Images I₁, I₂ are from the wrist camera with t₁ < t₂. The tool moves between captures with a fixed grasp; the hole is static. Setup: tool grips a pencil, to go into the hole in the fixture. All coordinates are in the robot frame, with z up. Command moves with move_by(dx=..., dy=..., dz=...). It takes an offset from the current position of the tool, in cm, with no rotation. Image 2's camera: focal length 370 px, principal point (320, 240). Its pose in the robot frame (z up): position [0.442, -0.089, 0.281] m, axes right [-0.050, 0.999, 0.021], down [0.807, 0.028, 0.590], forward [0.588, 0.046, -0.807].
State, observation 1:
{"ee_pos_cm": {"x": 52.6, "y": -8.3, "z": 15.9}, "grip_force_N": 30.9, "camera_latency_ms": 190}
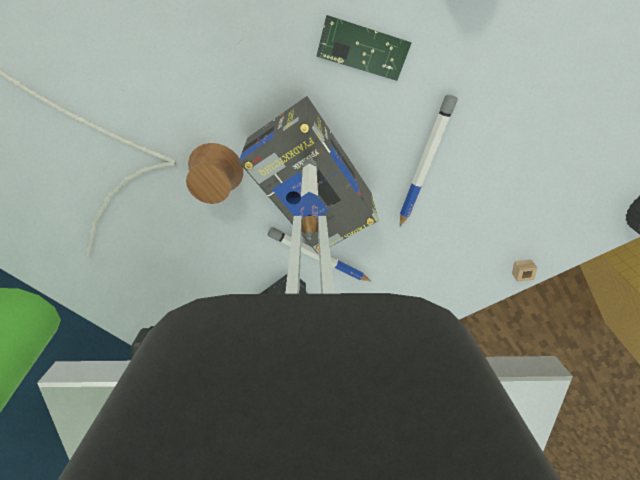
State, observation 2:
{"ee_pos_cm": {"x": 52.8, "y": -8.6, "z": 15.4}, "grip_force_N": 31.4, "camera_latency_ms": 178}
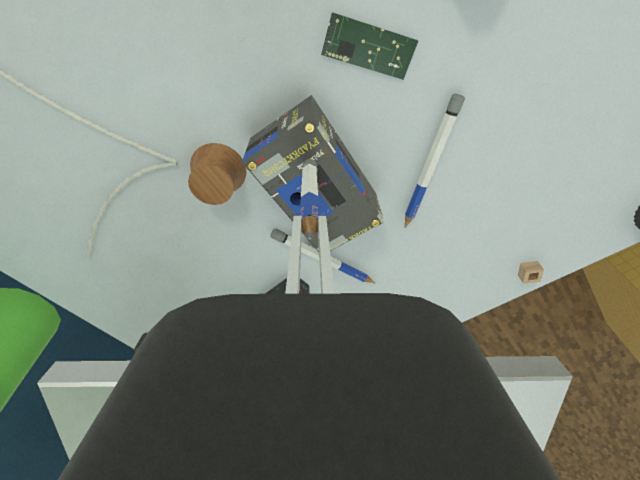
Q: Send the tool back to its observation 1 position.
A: move_by(dx=-0.2, dy=0.3, dz=0.5)
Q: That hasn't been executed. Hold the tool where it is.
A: move_by(dx=0.0, dy=0.0, dz=0.0)
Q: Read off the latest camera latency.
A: 178 ms
